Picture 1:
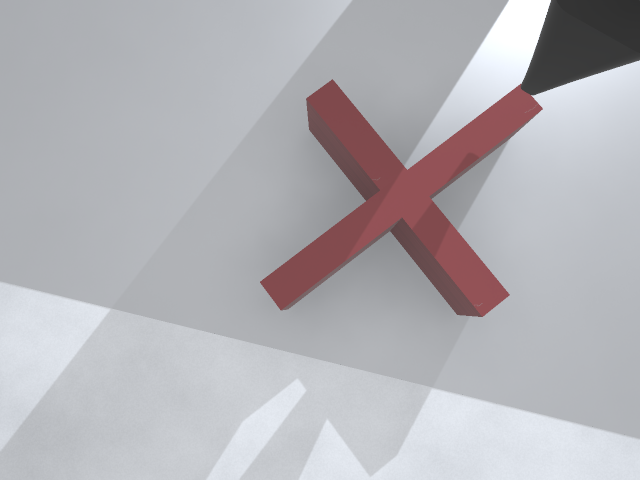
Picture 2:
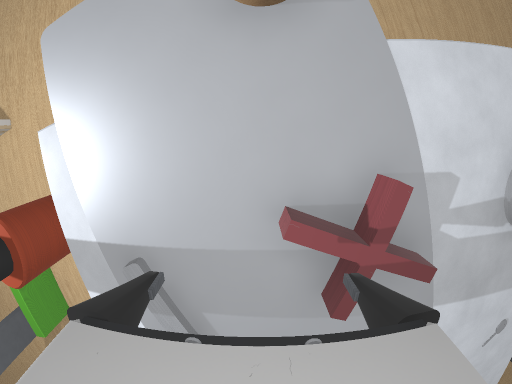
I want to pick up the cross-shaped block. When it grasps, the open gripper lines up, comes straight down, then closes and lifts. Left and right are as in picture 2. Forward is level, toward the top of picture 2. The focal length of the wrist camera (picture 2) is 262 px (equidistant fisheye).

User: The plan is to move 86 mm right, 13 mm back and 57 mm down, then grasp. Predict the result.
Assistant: It's held firmly, and lifts cleanly.

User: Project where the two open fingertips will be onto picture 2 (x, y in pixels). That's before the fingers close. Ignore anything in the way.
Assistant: (313, 252) and (417, 246)

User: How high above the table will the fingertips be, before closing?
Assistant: 26 mm

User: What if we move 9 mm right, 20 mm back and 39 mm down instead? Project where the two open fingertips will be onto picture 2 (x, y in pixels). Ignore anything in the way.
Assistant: (200, 273) and (334, 273)

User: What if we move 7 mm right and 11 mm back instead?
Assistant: (180, 294) and (352, 294)
